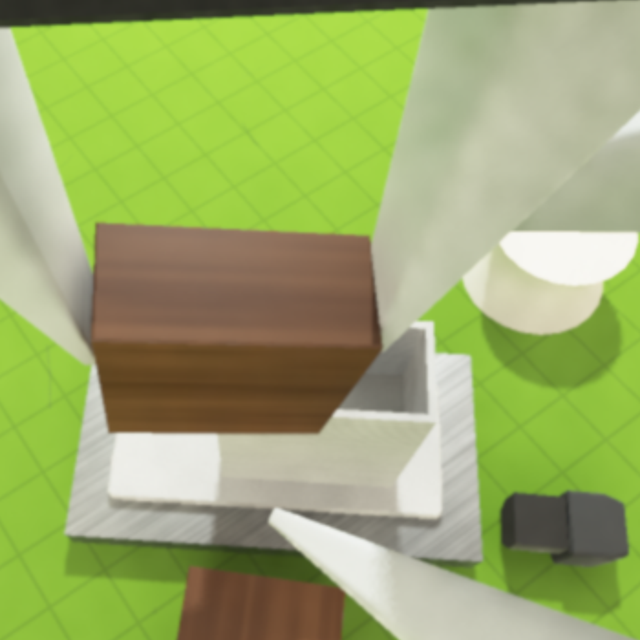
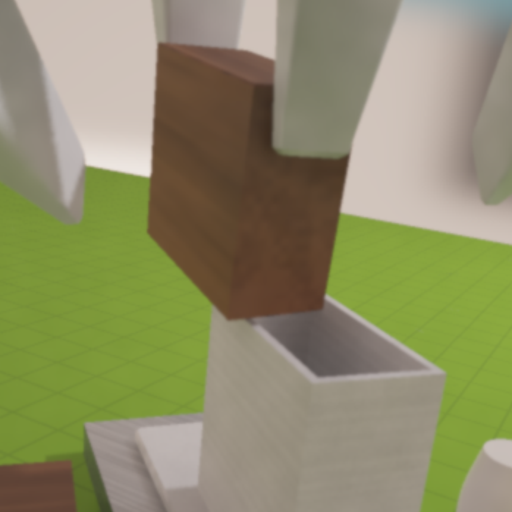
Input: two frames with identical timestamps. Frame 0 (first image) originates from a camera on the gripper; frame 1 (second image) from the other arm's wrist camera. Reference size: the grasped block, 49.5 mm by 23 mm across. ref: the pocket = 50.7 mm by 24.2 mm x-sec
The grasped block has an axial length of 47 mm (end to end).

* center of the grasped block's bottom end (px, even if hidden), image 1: (214, 389)
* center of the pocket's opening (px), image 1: (326, 365)
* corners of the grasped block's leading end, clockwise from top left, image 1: (112, 345), (309, 350), (316, 433), (110, 432)
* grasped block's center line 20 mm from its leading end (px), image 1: (223, 352)
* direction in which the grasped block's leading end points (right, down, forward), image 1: [-0.13, 0.30, 0.95]
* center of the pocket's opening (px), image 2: (316, 327)
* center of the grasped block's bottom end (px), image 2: (227, 269)
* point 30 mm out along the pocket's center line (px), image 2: (334, 184)
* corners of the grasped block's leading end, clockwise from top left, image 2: (149, 235), (227, 231), (319, 310), (228, 321)
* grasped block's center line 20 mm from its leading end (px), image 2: (236, 188)
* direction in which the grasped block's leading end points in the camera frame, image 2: [-0.14, 0.89, 0.44]
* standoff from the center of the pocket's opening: 5 mm
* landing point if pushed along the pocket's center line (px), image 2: (225, 290)
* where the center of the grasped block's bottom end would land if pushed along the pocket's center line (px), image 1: (215, 398)
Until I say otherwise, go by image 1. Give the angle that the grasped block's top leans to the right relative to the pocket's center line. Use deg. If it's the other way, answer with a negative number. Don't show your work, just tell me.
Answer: 8
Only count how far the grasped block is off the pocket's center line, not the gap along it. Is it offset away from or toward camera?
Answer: Toward
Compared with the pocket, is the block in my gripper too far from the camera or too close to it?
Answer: It's too close to the camera.
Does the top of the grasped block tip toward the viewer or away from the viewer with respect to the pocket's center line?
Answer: toward
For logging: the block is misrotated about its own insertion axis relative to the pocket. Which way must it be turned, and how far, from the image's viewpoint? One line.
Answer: clockwise 6 degrees
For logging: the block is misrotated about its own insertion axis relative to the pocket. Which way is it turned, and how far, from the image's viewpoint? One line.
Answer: counterclockwise 6 degrees
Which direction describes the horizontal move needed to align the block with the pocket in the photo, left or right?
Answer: Right
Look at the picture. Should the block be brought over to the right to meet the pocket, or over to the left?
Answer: right
